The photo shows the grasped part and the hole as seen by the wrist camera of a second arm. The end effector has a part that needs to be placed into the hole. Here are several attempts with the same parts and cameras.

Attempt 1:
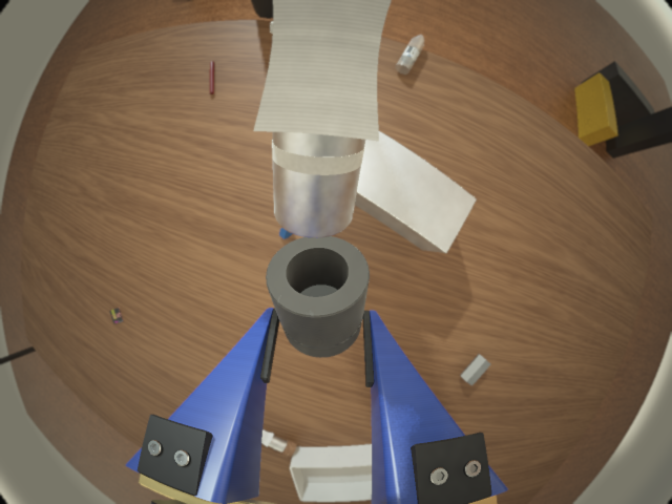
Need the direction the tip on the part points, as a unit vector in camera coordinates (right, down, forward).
[-0.11, 0.73, 0.68]

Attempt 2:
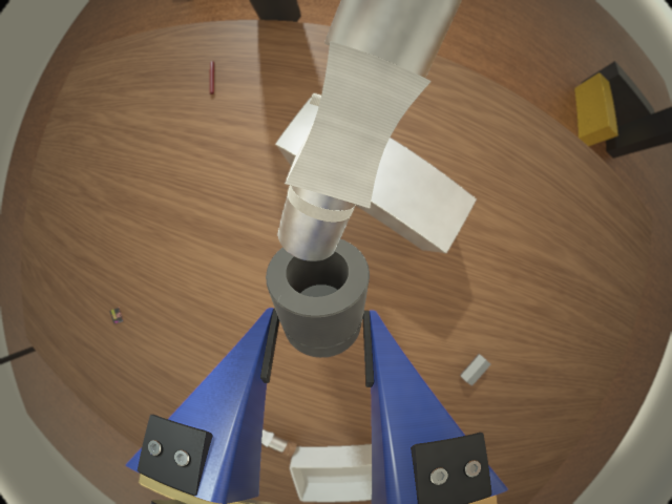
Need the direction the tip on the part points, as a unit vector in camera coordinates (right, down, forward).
[-0.33, 0.70, 0.63]

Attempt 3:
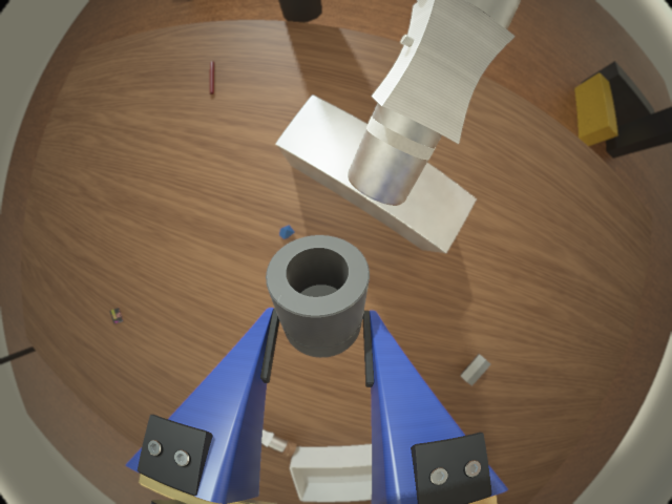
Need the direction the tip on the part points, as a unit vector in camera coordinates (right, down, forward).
[-0.34, 0.71, 0.62]

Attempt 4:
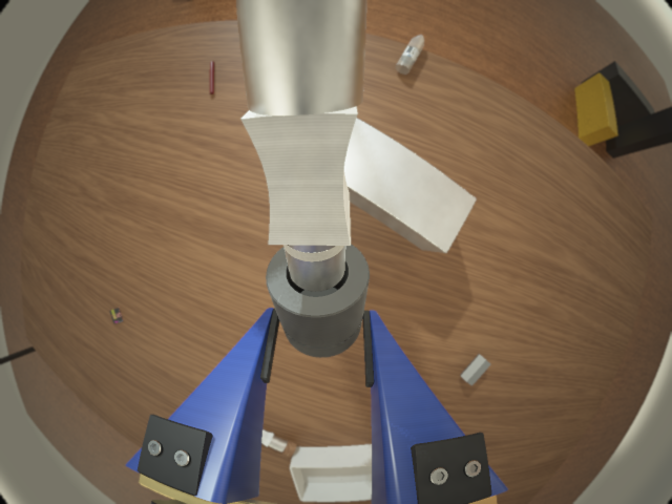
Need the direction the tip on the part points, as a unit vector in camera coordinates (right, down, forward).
[-0.01, 0.67, 0.74]

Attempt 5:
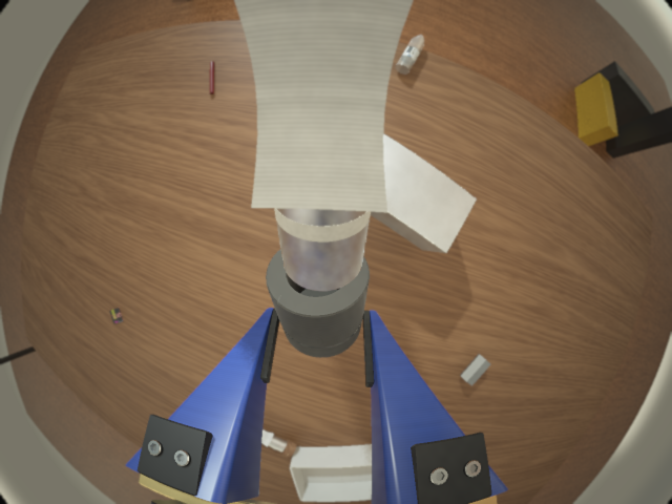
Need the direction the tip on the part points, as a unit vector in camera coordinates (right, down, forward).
[-0.04, 0.69, 0.72]

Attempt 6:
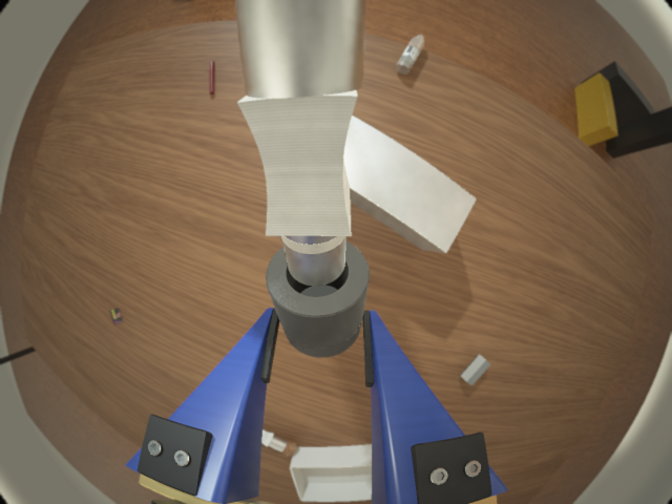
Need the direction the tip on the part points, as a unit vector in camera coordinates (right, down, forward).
[0.00, 0.68, 0.74]

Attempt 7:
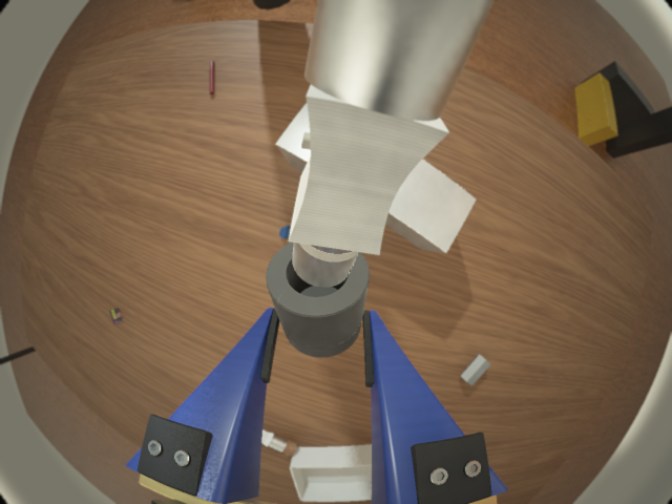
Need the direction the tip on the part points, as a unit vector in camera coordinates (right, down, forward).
[-0.20, 0.55, 0.81]

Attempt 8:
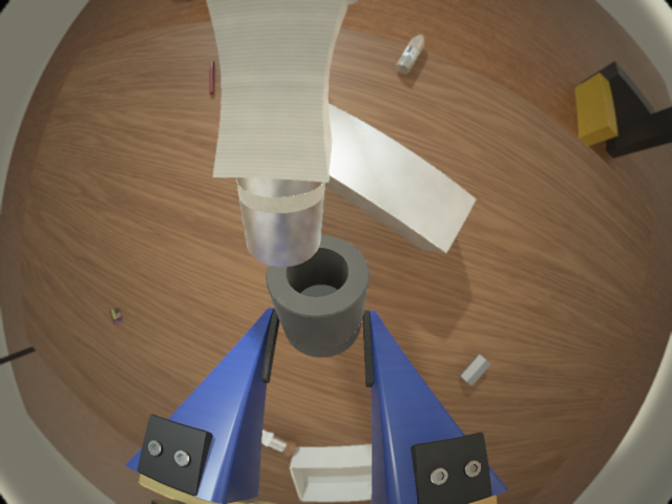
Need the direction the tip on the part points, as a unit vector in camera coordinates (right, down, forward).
[-0.10, 0.73, 0.68]
